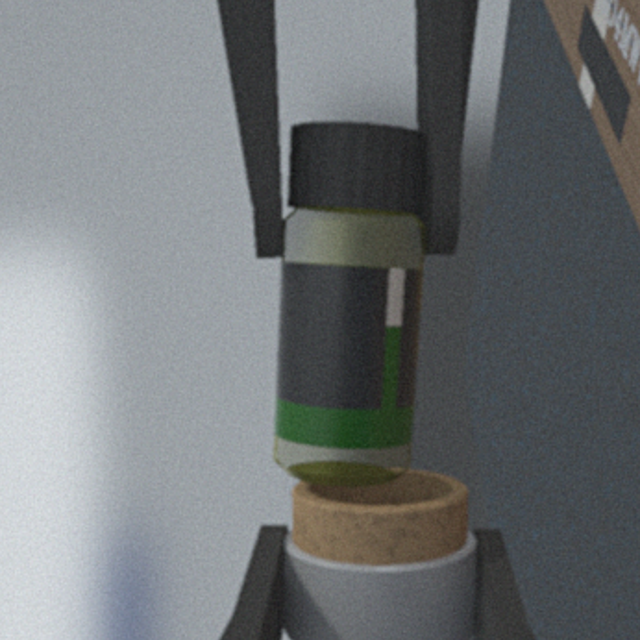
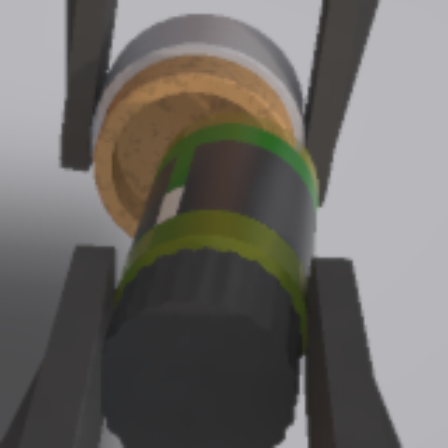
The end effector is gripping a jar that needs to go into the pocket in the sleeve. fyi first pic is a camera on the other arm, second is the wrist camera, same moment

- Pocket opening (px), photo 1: (380, 486)
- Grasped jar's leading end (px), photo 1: (341, 472)
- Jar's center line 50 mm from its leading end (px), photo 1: (358, 158)
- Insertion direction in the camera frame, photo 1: [0.00, 0.99, 0.16]
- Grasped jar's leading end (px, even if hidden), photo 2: (237, 182)
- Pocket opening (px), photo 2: (194, 170)
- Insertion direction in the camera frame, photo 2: [0.05, -0.34, 0.94]
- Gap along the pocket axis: 2 mm
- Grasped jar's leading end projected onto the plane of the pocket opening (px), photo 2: (238, 175)
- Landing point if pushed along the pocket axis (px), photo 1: (341, 487)

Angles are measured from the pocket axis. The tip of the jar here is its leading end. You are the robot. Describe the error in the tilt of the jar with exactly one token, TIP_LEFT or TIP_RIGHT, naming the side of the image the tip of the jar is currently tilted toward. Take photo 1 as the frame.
TIP_LEFT

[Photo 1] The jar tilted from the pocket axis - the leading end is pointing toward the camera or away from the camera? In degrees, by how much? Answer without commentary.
0°

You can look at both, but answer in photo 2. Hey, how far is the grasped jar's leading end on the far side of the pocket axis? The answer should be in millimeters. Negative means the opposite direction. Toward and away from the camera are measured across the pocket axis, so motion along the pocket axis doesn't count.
0
